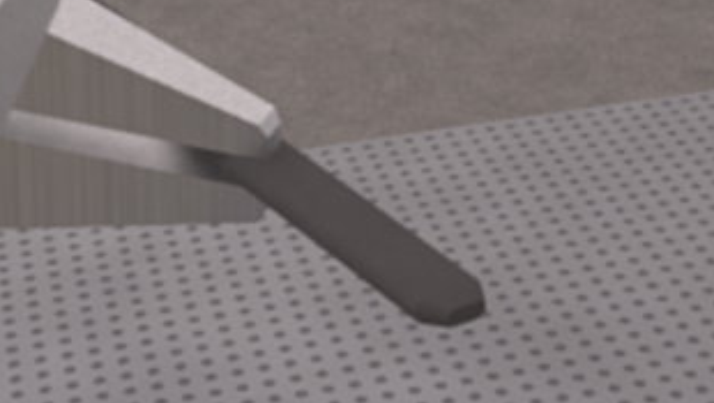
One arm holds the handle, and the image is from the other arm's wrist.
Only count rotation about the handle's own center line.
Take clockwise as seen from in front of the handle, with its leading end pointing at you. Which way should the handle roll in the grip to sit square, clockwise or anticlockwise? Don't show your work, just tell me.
Anticlockwise
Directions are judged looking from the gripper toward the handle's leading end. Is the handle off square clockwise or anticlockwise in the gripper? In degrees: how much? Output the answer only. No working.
8° anticlockwise
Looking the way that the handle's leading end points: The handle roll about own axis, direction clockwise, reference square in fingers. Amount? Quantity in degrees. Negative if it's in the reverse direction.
-8
